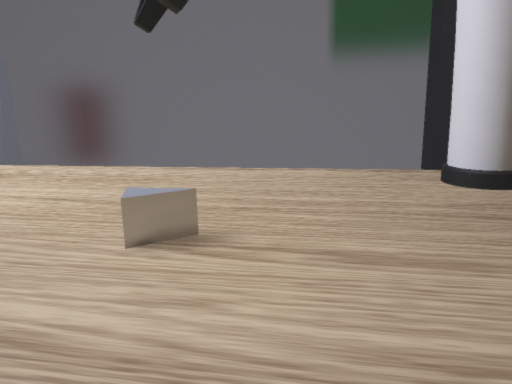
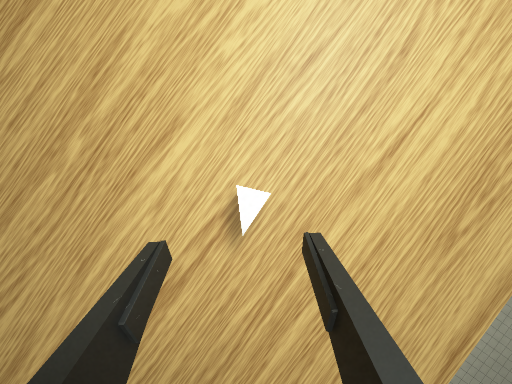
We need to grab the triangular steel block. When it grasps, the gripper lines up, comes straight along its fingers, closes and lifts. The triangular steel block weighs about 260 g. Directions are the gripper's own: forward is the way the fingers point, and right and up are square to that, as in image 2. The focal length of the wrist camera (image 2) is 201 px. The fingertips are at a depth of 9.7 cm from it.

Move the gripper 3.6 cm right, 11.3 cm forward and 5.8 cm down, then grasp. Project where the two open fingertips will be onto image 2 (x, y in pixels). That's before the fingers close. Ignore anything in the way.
(249, 208) and (306, 205)

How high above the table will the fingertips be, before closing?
2.5 cm

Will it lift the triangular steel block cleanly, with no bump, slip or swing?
No.

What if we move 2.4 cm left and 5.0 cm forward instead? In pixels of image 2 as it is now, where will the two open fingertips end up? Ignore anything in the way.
(159, 197) and (251, 192)

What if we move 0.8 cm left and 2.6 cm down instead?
(166, 285) and (283, 278)

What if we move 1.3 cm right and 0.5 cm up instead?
(195, 240) and (331, 232)

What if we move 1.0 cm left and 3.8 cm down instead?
(169, 297) and (280, 290)
